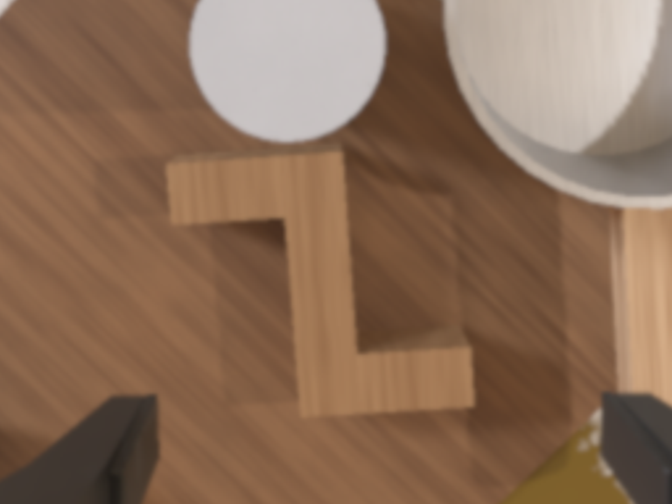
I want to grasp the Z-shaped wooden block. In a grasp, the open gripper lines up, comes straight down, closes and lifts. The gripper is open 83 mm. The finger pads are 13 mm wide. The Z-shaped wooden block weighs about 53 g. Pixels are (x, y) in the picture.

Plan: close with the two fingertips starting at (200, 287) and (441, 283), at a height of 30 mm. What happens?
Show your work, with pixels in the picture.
Way in: clear.
Between the pads: nothing. They close 6 mm short of it.
Answer: The fingers miss it, and close on air.
